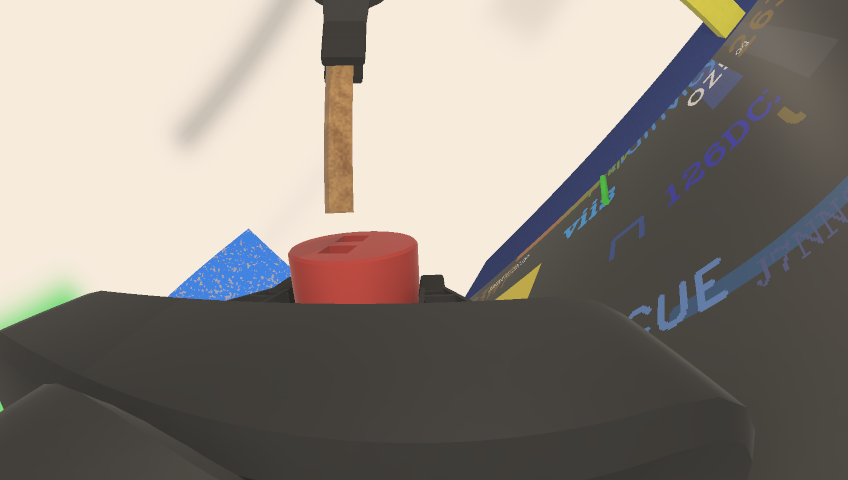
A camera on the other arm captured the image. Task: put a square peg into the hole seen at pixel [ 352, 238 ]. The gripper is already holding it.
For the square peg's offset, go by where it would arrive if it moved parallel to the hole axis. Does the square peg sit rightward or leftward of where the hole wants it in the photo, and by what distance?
Leftward, 4.7 mm
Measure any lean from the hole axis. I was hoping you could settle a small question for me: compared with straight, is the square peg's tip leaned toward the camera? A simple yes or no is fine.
Yes
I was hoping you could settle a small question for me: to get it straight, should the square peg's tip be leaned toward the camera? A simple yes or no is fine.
No
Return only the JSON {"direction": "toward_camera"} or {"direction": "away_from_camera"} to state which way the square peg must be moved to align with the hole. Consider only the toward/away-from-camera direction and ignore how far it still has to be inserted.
{"direction": "toward_camera"}
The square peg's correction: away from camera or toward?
Toward the camera.
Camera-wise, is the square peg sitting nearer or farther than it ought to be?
farther
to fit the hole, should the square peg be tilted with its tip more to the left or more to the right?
right
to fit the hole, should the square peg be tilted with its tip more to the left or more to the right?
right
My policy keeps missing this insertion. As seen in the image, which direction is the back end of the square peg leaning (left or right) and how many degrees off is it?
Right, 3 degrees
